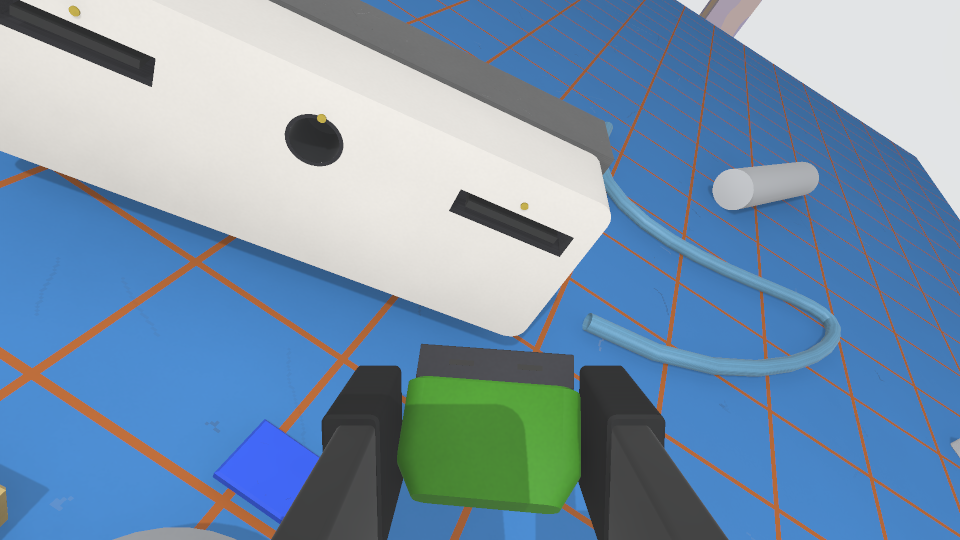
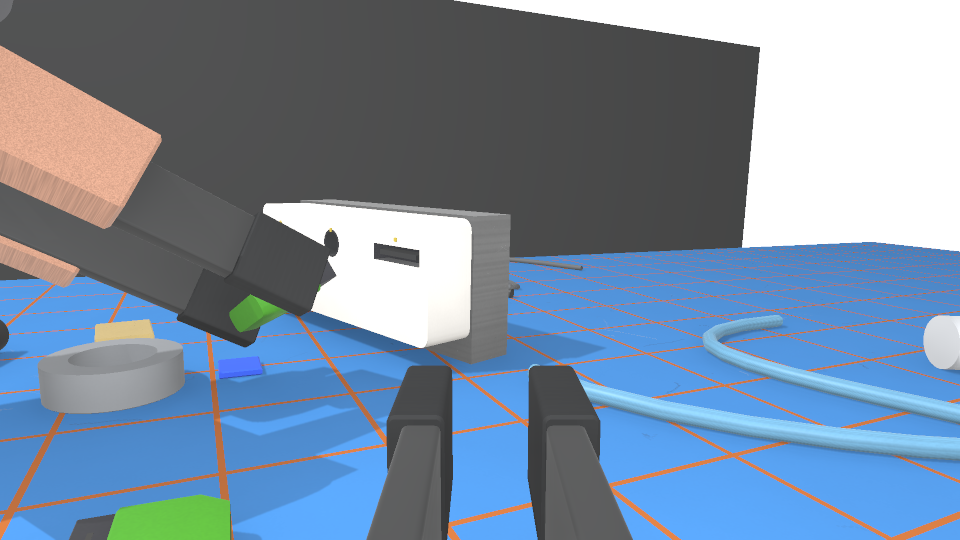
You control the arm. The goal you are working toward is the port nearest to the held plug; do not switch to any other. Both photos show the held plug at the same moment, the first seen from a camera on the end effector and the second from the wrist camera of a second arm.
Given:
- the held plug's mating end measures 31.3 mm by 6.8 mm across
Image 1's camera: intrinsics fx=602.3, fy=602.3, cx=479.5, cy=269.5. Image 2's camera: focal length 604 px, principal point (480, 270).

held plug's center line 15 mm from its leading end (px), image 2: (281, 296)
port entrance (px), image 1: (512, 224)
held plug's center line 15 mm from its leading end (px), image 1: (491, 426)
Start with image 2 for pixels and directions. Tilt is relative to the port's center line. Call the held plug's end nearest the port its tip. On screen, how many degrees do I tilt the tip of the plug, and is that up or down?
17°, down
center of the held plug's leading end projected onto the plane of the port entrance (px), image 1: (499, 243)
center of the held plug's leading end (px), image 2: (314, 280)
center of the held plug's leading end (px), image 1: (496, 355)
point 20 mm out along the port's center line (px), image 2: (354, 258)
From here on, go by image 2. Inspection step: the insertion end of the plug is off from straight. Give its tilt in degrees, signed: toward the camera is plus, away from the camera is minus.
-2°
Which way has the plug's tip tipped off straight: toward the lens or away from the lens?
Away from the lens, by 2°.
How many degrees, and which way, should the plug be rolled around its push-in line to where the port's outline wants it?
26° clockwise.
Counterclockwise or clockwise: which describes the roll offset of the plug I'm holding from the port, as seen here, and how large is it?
Counterclockwise, 26°.
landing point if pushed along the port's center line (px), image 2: (395, 270)
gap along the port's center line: 37.8 mm
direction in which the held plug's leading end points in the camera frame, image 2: [0.63, -0.39, 0.68]
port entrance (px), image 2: (395, 254)
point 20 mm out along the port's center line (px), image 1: (512, 277)
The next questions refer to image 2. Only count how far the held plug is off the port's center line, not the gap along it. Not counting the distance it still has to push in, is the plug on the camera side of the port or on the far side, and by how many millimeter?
On the far side, 1.3 mm.
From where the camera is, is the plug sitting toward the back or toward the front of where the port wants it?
back
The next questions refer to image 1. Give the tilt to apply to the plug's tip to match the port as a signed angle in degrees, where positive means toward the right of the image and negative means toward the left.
-3°
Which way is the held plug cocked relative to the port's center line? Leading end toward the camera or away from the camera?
toward
